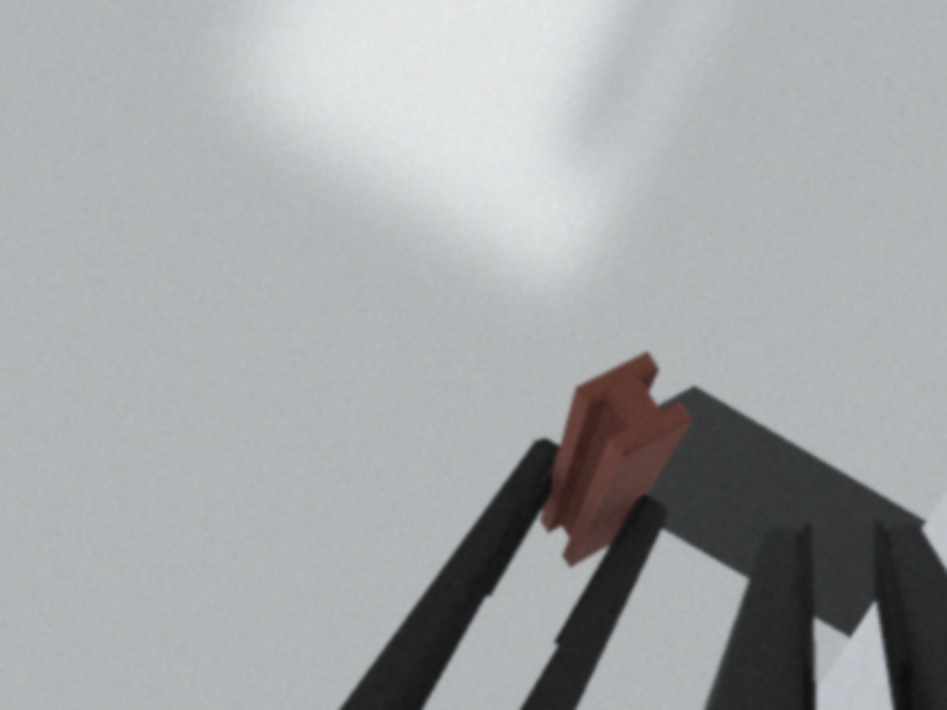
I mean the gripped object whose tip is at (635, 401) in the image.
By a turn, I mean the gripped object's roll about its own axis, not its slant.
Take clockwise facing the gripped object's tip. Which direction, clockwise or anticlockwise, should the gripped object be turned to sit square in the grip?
anticlockwise
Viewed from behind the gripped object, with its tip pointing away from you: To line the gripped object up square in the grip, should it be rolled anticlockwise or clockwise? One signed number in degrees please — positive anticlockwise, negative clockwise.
-26
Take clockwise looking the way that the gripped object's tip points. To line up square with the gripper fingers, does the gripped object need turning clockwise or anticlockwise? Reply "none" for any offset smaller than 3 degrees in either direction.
clockwise
